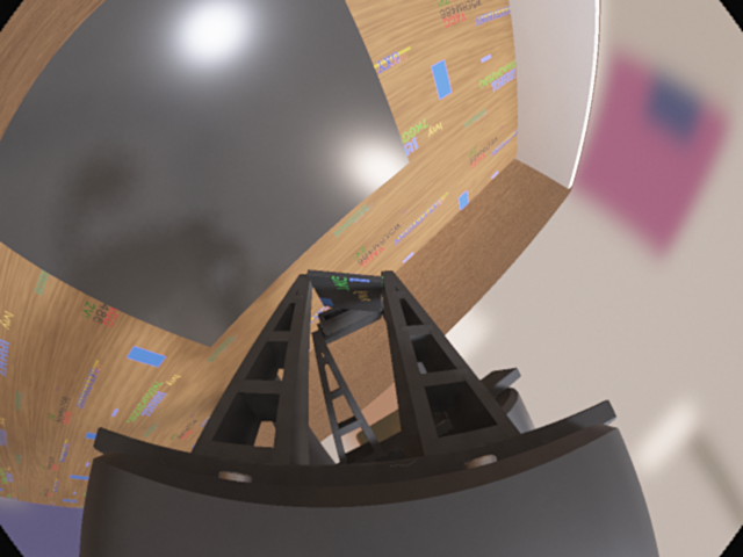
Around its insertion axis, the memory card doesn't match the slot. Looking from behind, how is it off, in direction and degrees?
Clockwise by 34.5°
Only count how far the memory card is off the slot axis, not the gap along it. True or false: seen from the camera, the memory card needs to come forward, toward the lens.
False
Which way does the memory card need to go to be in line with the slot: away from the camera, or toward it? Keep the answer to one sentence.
It needs to go away from the camera.
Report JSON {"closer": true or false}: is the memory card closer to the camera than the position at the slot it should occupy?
{"closer": true}
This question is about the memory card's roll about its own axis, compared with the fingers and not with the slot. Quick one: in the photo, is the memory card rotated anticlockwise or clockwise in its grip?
It's rotated clockwise in its grip.
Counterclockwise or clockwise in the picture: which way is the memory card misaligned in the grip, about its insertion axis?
clockwise
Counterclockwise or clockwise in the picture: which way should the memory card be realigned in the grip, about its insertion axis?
counterclockwise
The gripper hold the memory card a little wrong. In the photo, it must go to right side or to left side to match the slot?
Left side
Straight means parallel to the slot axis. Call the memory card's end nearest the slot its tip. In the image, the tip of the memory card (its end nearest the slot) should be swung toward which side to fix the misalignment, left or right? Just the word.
left
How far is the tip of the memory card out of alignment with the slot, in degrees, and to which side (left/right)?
5.4 degrees, right
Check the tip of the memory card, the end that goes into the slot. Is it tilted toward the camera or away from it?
Away from it
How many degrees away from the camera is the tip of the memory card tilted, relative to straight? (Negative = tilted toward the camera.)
4.7°
